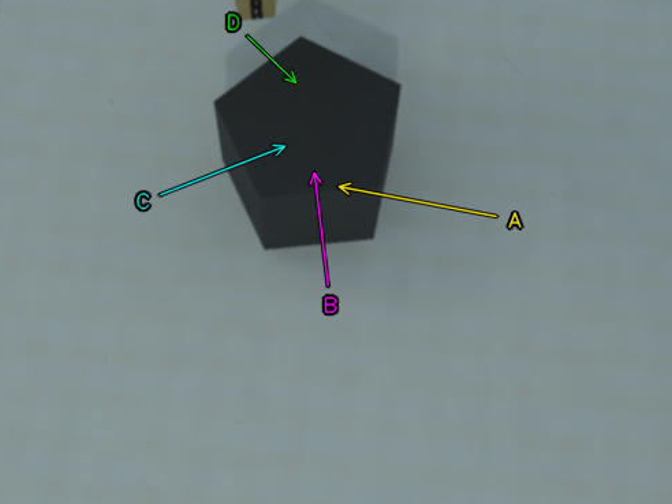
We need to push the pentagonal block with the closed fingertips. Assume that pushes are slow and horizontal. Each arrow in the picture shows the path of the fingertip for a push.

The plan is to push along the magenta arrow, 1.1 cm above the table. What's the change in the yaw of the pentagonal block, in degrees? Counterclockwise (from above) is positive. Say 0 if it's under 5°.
0

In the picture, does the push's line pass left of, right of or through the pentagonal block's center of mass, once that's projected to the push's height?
Through it

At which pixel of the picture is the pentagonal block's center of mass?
(311, 149)

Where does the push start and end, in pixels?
From (328, 286) to (314, 172)
